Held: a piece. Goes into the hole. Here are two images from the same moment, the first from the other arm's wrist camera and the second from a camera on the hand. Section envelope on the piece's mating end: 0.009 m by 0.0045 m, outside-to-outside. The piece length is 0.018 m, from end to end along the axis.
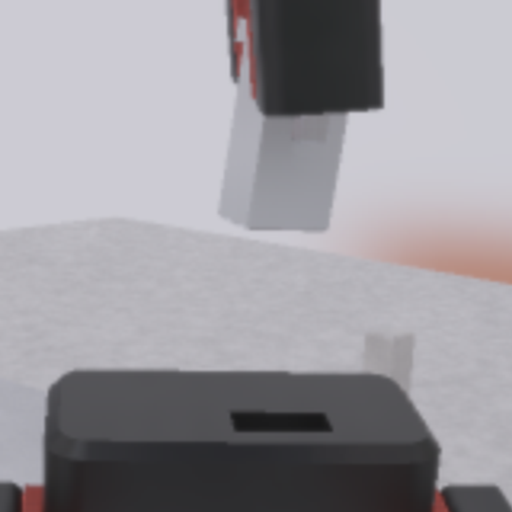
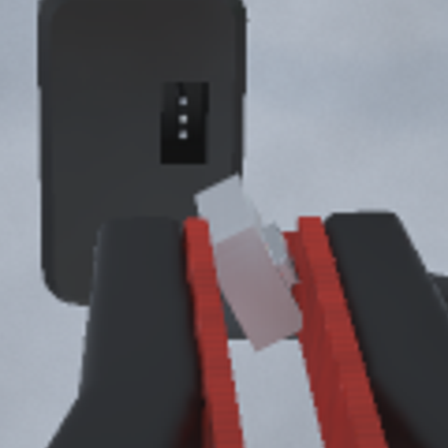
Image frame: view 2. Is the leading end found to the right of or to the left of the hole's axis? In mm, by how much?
2.9 mm right

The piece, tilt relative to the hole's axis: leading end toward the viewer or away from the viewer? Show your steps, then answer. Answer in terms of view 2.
If it were straight, the piece would be seen about 26° from end-on
It's seen about 19° from end-on
Its back end leans 26 - 19 = 7° toward the viewer, so its leading end points away from the viewer
Final answer: away

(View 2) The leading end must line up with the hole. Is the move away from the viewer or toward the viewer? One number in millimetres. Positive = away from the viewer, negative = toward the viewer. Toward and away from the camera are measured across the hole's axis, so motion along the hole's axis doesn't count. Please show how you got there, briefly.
View 2: leading end at [237, 223], hole at [184, 123]
View 1: leading end at [272, 225], hole at [280, 421]
Let g be the gap along the axis, d the offset away from view 2's camera, and s the offset to the right in view 2
s ≈ 2.9 mm
In view 2 it looks 10.4 mm out along the axis: 0.37 g + 0.93 d - 0.02 s = 10.4
In view 1 it looks 17.2 mm out along the axis: 0.93 g - 0.14 d - 0.34 s = 17.2
Solving: g = 20.0 mm, d = 3.3 mm
Final answer: -3.3

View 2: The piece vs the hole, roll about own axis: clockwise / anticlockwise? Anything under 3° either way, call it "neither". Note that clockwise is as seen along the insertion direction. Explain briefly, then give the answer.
Across its leading end, its midline runs from [216, 234] to [258, 213]
Matched to the hole, that would run from [214, 224] to [261, 223]
So it's rolled about 28° anticlockwise
Final answer: anticlockwise

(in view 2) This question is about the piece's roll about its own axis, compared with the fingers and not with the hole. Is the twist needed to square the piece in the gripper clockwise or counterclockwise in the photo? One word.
clockwise

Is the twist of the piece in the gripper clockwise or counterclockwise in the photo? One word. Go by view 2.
counterclockwise

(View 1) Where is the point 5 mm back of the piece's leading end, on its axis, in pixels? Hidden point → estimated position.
[282, 169]

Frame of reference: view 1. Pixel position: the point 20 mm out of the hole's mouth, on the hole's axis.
[294, 217]

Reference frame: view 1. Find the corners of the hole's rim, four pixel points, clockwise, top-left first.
[229, 411], [324, 412], [333, 431], [234, 431]

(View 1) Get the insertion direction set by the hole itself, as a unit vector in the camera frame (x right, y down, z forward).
[-0.02, 0.96, 0.28]

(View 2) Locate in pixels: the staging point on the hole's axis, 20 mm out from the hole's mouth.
[200, 200]

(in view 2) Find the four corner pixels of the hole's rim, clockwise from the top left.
[161, 82], [208, 81], [207, 164], [160, 164]

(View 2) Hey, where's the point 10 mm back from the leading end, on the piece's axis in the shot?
[247, 259]

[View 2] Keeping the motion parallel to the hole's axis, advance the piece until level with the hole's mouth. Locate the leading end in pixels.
[217, 144]

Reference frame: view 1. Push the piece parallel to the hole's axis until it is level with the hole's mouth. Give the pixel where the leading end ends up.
[259, 435]

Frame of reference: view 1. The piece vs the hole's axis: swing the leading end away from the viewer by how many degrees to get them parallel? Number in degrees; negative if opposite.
3

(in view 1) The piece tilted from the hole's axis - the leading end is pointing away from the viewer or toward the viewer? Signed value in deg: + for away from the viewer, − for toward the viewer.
-3
